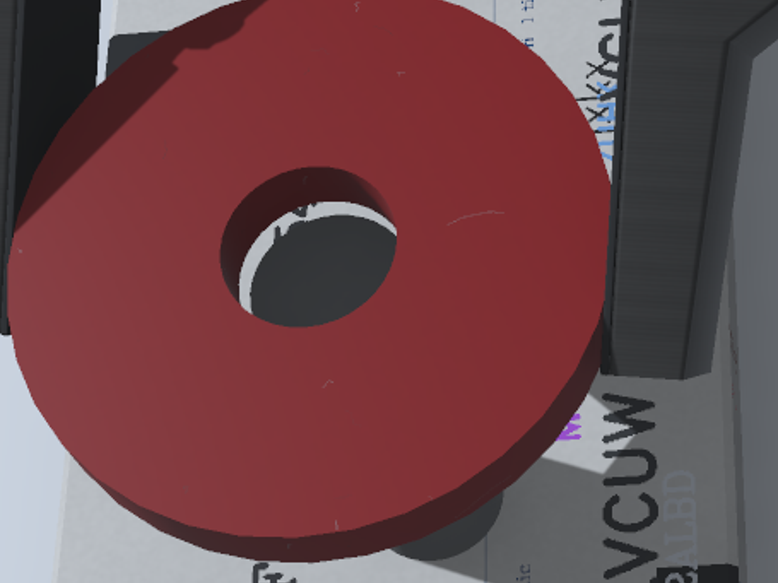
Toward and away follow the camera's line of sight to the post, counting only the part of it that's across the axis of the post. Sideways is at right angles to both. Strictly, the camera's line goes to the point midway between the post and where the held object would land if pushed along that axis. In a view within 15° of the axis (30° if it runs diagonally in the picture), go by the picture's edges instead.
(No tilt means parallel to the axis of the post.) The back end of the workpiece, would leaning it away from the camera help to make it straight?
Yes

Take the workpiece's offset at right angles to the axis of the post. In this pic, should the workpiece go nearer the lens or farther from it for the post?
Farther

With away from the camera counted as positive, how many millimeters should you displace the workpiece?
1 mm
